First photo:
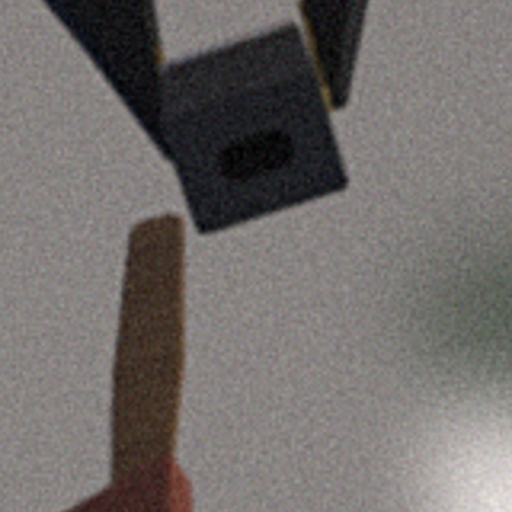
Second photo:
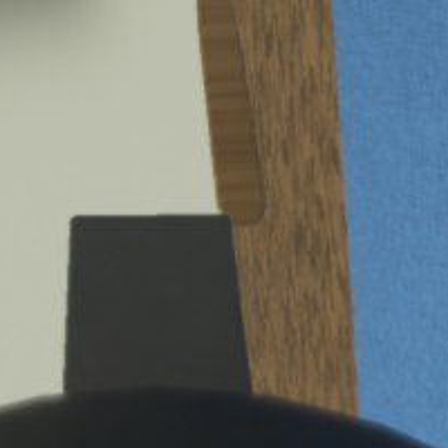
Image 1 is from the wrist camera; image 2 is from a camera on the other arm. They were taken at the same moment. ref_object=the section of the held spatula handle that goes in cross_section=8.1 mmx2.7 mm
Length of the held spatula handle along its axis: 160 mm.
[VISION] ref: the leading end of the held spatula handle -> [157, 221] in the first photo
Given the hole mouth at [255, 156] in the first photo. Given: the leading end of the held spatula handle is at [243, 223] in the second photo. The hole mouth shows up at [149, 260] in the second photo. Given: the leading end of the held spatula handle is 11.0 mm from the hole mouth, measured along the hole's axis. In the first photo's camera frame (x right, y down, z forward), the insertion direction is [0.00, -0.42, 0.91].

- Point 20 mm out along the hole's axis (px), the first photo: [262, 195]
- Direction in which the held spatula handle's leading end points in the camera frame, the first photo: [0.01, -0.39, 0.92]
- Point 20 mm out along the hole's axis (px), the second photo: [146, 182]
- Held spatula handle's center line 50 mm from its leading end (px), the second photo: [221, 55]
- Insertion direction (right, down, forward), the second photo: [0.03, 0.71, -0.70]
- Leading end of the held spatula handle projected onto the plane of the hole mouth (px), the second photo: [249, 267]
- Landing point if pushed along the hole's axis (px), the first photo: [158, 199]
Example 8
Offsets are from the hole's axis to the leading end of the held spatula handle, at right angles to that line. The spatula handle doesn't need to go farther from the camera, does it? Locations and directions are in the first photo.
No, it doesn't.
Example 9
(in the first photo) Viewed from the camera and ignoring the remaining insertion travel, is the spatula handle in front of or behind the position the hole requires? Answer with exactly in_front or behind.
behind
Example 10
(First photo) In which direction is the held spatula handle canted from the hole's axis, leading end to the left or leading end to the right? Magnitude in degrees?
Right, 0.4 deg
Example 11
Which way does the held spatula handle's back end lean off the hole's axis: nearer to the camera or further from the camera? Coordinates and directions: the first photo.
Nearer
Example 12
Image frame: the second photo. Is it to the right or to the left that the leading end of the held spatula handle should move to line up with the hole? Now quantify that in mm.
Left, 15.2 mm
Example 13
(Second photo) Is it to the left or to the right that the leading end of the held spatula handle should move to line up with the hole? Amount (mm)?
Left, 15.2 mm
